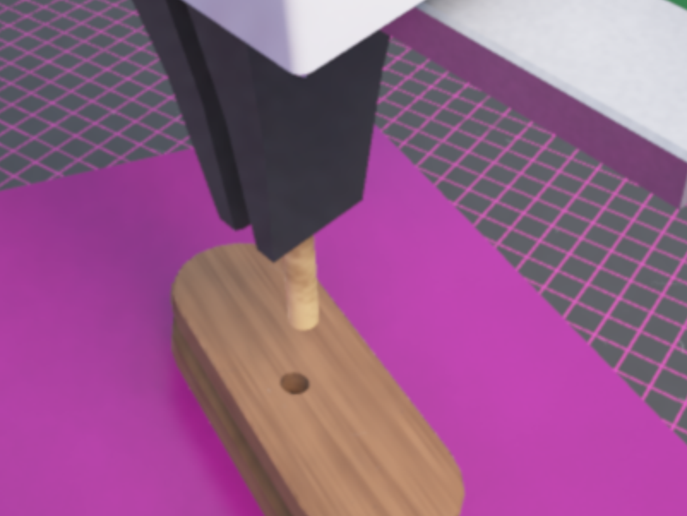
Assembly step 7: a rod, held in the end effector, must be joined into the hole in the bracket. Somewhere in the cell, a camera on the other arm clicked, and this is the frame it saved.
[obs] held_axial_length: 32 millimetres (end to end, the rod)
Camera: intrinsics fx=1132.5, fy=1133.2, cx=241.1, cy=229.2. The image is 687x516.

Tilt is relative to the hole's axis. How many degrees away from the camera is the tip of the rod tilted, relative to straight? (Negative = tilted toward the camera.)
7.1°
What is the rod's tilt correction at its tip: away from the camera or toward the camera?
The tip needs 7.1° toward the camera.
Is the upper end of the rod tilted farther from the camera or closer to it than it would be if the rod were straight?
closer
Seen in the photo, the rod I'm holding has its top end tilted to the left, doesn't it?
Yes
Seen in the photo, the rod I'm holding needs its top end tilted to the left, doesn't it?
No
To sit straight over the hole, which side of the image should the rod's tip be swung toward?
Left
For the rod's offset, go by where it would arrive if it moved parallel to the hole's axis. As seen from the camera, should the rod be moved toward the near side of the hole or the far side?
far
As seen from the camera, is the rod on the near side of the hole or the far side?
near
